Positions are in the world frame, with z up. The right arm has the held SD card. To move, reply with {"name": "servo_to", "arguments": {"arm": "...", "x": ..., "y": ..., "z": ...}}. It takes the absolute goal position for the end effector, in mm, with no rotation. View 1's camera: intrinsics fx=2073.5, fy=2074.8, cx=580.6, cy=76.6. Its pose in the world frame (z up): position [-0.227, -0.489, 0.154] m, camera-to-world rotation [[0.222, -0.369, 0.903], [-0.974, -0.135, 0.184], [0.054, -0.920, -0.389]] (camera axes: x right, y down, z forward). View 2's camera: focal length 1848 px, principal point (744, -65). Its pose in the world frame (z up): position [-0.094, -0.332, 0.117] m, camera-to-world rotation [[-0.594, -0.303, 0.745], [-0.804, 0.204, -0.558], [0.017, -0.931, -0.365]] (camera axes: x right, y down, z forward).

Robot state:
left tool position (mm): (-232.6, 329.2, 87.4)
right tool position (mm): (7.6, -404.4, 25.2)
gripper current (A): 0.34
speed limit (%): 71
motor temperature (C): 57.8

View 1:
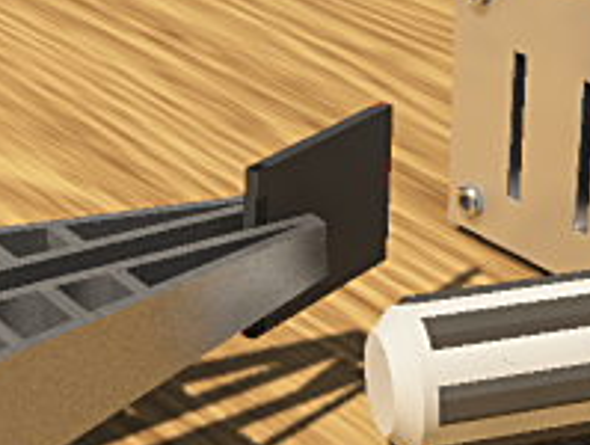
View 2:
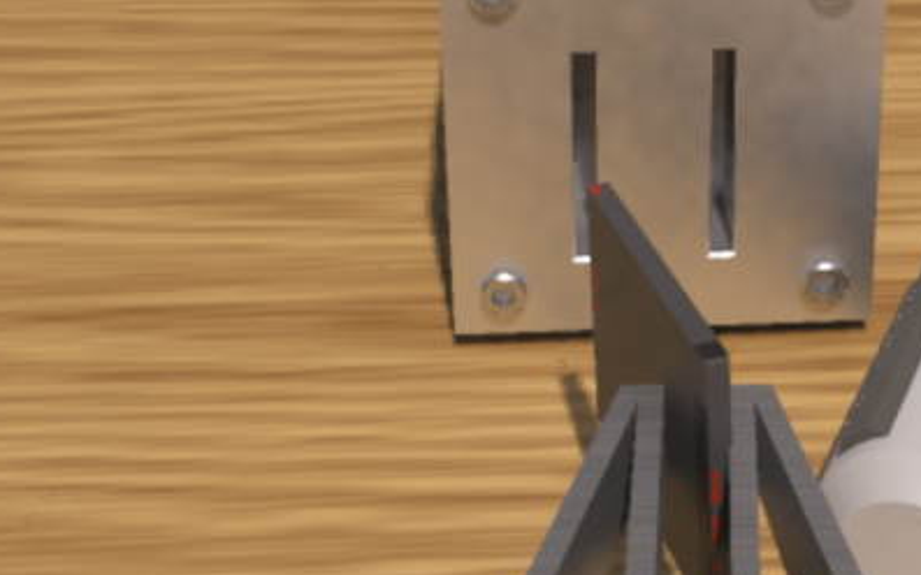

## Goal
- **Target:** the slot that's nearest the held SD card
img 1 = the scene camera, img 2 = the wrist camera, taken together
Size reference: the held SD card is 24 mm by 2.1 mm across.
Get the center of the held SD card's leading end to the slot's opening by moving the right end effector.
{"name": "servo_to", "arguments": {"arm": "right", "x": 31.8, "y": -417.6, "z": 25.2}}
